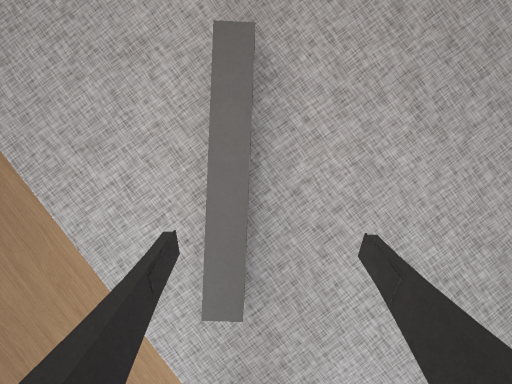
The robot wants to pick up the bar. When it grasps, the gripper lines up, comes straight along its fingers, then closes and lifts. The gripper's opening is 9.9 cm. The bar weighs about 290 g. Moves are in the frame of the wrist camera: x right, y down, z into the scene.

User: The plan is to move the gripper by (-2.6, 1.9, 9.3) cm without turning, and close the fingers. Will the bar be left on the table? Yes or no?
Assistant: No

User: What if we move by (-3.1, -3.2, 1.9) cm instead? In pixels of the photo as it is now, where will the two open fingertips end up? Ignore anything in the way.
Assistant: (138, 183) and (296, 186)

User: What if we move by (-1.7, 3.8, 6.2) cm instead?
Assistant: (184, 269) and (303, 271)

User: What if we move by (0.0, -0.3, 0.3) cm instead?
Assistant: (180, 234) and (357, 237)
